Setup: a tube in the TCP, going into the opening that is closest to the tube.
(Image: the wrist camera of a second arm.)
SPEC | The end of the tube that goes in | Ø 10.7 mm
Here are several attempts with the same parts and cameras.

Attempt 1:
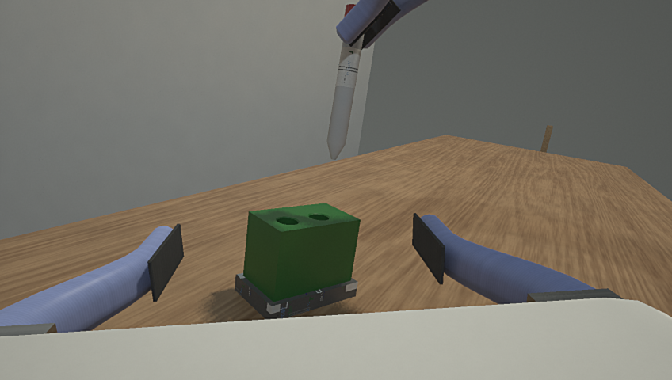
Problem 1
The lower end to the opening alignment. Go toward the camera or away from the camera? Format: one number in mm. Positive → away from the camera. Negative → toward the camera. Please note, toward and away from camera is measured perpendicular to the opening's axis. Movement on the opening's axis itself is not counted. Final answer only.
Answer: 2.3
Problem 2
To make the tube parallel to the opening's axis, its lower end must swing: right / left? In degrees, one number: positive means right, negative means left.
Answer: 2
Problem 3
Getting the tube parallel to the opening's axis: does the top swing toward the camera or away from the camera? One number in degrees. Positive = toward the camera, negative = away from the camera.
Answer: 3
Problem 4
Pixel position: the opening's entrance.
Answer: (319,216)
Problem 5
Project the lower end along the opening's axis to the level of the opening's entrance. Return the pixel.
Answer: (325,218)
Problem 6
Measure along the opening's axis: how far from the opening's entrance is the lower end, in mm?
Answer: 35.7 mm

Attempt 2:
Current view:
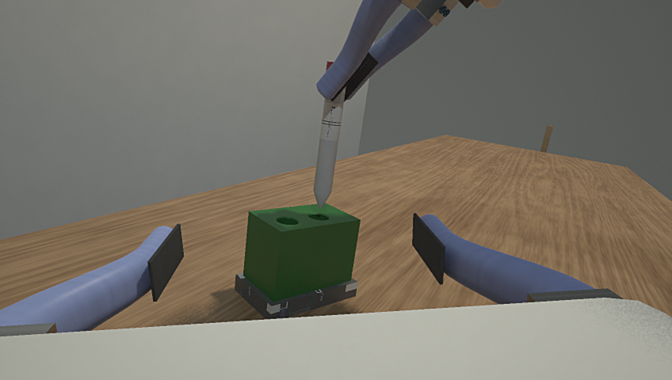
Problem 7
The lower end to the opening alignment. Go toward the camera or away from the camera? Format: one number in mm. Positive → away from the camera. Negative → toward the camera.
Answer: 0.0
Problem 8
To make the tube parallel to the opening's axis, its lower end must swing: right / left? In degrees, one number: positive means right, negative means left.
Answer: 0
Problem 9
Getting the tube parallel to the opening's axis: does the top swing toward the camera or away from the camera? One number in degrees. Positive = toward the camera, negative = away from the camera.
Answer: 0
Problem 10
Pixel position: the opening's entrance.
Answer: (319,216)
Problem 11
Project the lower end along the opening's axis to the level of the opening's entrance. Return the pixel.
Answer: (319,216)
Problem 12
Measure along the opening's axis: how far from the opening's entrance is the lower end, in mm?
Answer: 6.1 mm

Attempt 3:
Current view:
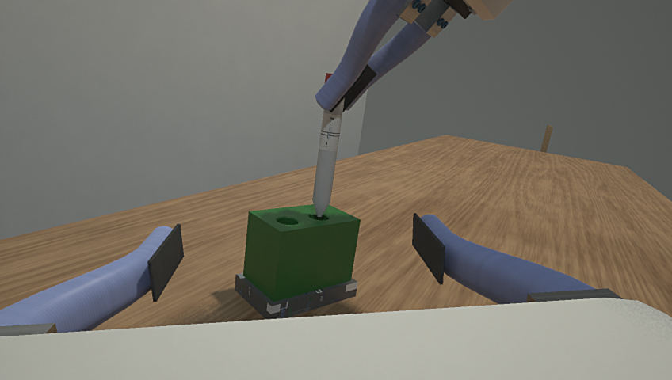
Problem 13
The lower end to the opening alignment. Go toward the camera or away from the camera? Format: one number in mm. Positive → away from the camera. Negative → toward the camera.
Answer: -0.1
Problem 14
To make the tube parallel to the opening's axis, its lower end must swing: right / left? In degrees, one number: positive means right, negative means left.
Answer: 0
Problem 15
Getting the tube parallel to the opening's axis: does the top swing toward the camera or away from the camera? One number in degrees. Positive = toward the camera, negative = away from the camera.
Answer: 0
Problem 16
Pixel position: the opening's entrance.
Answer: (319,216)
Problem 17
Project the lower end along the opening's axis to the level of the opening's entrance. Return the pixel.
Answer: (319,216)
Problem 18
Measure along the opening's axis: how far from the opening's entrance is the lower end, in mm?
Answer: 0.2 mm
